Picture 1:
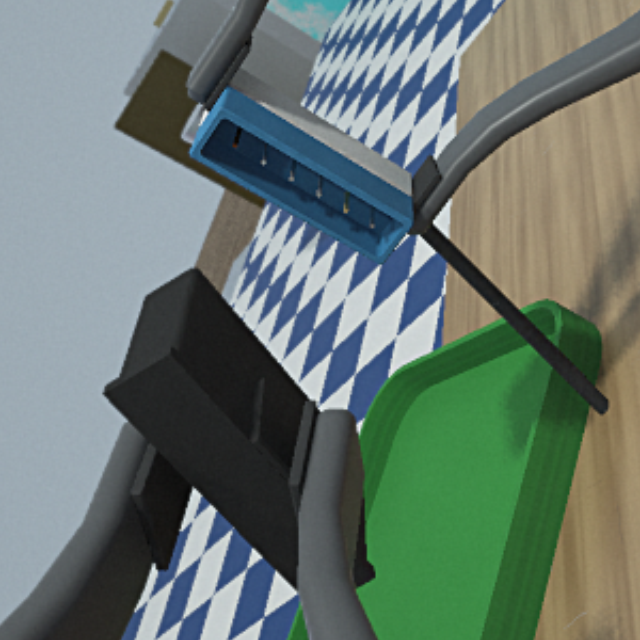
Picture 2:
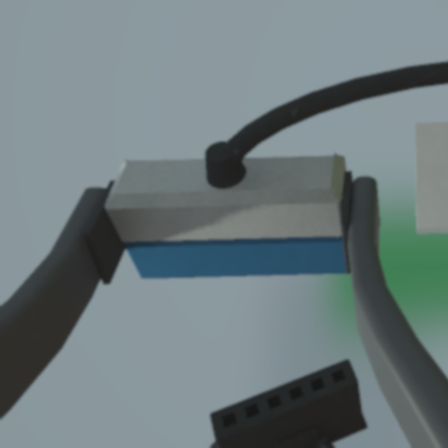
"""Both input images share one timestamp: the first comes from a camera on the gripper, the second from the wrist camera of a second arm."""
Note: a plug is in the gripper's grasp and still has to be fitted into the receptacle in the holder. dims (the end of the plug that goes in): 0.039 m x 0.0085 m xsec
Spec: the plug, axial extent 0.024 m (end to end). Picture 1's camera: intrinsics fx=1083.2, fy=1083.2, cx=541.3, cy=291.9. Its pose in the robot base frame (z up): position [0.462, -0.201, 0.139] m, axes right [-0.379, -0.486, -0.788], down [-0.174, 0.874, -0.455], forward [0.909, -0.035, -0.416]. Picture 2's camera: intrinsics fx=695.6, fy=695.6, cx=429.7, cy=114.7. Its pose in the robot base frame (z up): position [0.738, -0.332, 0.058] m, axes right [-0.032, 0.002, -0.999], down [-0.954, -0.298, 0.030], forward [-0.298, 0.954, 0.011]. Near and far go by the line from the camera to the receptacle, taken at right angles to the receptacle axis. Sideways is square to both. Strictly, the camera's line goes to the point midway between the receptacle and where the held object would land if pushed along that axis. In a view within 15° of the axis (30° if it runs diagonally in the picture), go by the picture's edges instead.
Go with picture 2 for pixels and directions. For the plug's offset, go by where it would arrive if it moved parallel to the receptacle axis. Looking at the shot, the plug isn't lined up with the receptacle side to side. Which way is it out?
Left
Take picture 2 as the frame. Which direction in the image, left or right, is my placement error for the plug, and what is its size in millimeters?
Left, 2.5 mm
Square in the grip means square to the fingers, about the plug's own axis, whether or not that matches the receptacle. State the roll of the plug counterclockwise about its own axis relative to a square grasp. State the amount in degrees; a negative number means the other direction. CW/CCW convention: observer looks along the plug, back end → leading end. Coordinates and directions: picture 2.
27
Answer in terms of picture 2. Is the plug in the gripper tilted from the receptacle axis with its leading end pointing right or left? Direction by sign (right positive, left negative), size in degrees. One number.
2
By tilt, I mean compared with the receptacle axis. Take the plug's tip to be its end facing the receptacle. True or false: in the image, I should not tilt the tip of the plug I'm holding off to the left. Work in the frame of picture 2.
False
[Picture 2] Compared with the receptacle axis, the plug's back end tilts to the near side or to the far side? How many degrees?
5 degrees to the near side
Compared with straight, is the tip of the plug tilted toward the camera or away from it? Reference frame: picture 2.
The tip is tilted 5° away from the camera.
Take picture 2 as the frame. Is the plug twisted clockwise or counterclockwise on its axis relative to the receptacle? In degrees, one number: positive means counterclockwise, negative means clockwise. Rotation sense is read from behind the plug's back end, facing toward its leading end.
-23
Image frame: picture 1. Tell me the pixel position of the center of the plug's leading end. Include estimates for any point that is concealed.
(260, 384)
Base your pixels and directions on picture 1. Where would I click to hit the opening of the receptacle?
(305, 190)
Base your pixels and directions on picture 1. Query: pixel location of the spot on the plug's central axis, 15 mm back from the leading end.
(253, 447)
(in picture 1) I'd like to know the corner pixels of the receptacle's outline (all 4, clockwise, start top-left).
(223, 116), (405, 225), (379, 258), (198, 154)
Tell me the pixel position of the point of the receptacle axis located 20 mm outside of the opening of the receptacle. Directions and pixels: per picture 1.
(297, 241)
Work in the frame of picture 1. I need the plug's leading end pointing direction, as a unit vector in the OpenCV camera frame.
[-0.17, -0.46, 0.87]
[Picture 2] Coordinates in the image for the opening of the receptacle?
(250, 253)
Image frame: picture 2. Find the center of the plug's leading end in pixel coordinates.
(285, 397)
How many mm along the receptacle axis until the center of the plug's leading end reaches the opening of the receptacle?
64.0 mm
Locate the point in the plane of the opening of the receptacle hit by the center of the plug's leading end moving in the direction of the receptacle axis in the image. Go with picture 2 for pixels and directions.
(238, 254)
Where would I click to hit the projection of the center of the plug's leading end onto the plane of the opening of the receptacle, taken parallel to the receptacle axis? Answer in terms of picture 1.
(293, 183)
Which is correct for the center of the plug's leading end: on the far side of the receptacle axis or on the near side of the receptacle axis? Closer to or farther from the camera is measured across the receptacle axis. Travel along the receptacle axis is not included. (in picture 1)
Near side
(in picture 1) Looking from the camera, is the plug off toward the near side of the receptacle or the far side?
Near side
